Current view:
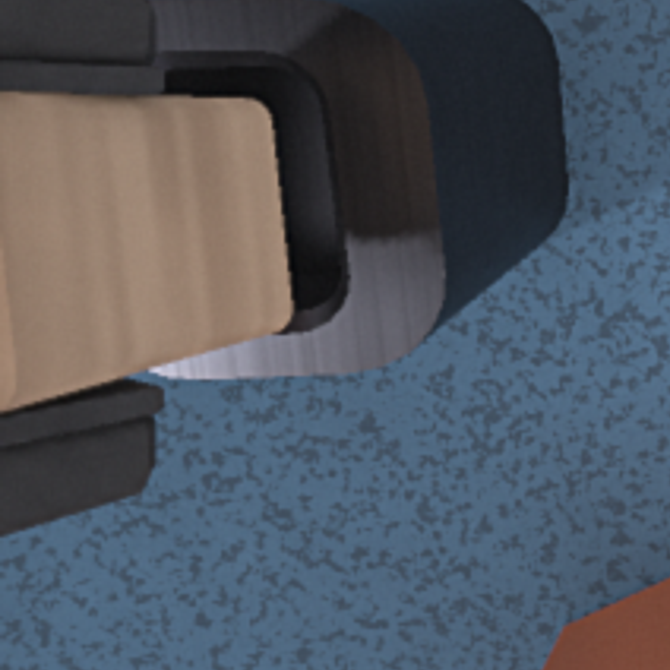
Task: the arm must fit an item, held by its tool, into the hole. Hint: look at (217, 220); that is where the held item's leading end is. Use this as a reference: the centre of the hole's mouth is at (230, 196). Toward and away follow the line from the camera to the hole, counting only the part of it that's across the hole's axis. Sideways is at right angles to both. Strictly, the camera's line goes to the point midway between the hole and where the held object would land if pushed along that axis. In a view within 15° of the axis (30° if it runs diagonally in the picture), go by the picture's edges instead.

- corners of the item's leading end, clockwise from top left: (142, 117), (267, 104), (292, 323), (167, 337)
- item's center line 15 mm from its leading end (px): (75, 238)
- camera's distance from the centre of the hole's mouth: 13.9 cm
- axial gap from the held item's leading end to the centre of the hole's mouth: 10.0 mm
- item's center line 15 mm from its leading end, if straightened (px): (96, 268)
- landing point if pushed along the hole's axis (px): (280, 196)
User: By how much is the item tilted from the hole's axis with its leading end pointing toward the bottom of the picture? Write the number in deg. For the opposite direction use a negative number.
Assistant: 11
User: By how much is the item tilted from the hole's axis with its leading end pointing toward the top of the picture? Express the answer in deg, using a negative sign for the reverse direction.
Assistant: -11
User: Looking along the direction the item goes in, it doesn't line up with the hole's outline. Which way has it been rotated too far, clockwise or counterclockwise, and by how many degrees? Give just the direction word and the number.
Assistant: counterclockwise 6
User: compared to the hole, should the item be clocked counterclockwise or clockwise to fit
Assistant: clockwise
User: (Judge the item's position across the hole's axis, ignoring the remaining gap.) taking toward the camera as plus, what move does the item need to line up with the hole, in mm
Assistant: -4.7 mm
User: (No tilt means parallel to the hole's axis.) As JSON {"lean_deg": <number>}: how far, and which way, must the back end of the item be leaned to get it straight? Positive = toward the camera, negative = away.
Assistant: {"lean_deg": 2}
